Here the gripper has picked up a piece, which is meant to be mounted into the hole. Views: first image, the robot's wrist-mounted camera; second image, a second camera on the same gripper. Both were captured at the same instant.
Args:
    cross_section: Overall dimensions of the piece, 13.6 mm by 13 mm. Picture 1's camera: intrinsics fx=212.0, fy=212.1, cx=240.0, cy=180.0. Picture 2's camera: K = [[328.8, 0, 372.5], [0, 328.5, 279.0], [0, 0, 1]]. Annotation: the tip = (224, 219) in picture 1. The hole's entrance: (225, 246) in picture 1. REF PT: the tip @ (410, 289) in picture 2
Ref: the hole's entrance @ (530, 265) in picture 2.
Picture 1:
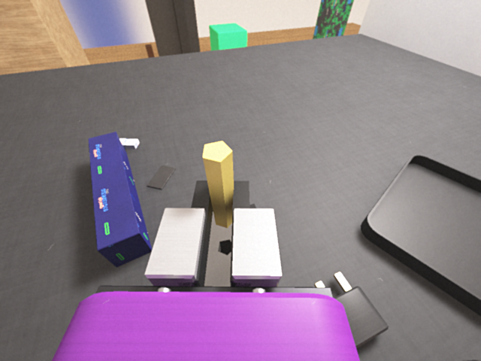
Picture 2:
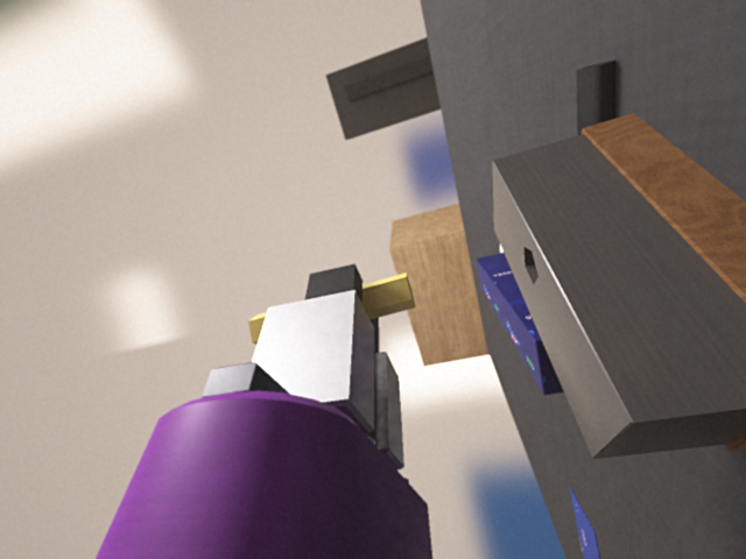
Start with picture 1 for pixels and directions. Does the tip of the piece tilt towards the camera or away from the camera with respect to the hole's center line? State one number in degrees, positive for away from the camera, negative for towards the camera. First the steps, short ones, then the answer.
Tip at (224, 219)
50 mm back along its center line: (218, 170)
If it were straight, that would be at (219, 166)
The difference has a component of 3.8 px towards the camera
At about 1.38 px/mm, that's 3.8 / 1.38 = 2.8 mm
Its tail end leans asin(2.8 / 50) = 3° that way, so its tip points away from the camera
Final answer: 3
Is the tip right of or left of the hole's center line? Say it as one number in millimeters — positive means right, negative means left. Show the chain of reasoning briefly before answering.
Tip at (224, 219), hole at (225, 246)
Gap along the axis ≈ 42.3 mm
Pushed straight in, it lands at (227, 246)
Its miss has a component of 1.3 px right
Scale that way ≈ 1.21 px/mm
Offset = 1.3 / 1.21 = 1.1 mm
Final answer: 1.1
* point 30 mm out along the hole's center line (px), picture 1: (224, 228)
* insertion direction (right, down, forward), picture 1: [-0.01, 0.68, 0.74]
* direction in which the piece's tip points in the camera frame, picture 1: [0.00, 0.63, 0.77]
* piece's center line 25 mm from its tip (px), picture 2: (347, 307)
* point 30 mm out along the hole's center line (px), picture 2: (444, 284)
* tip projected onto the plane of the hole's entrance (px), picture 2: (530, 262)
